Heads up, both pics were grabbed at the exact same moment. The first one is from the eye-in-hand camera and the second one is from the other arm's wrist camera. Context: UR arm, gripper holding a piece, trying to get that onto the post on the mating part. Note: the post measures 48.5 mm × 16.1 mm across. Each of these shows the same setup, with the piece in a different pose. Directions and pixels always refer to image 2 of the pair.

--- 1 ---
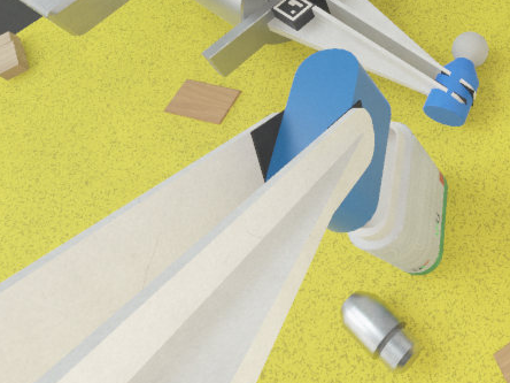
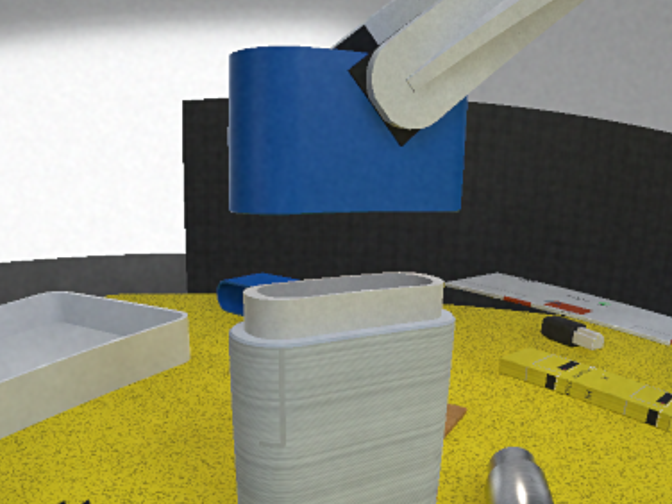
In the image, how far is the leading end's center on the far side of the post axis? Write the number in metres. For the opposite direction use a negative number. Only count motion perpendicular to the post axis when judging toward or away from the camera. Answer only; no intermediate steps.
0.0000

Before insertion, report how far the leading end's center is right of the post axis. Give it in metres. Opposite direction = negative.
0.0000

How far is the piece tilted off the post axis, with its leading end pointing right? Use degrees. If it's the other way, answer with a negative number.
0

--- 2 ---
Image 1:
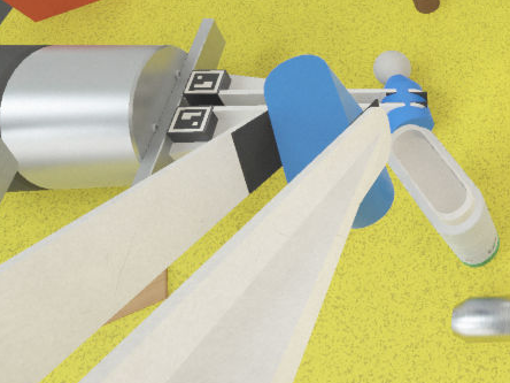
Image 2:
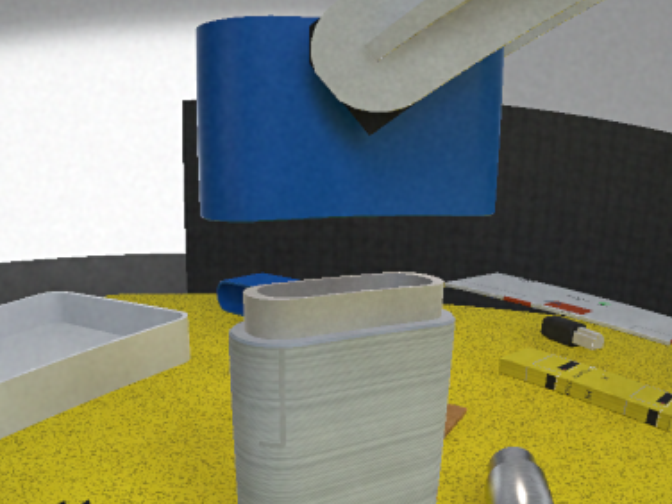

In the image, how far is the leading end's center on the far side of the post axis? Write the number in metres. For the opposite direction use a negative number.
-0.0242

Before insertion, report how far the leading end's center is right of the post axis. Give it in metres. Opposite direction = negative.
+0.0004

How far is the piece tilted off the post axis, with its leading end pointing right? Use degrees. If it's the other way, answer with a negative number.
+1
